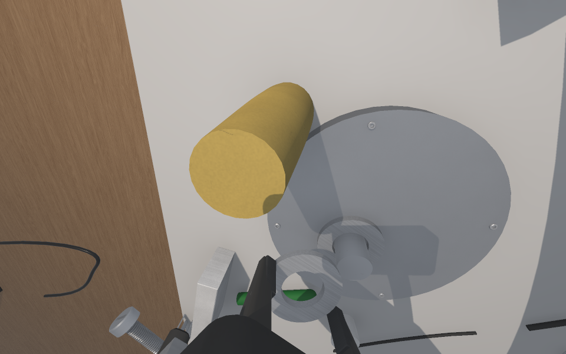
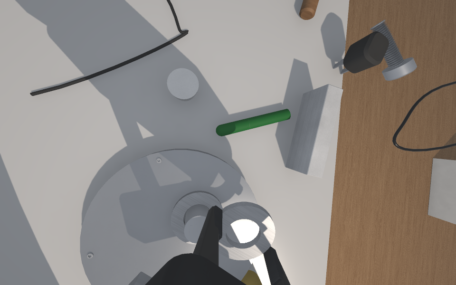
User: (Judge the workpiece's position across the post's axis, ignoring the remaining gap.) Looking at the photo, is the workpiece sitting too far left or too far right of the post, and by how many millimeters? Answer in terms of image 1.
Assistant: Too far left, 35.3 mm
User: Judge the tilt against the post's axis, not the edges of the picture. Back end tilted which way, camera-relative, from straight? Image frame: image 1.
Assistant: Toward the camera.
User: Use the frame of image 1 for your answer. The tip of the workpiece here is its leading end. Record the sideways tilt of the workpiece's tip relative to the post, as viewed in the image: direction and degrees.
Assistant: Left, 10.7°
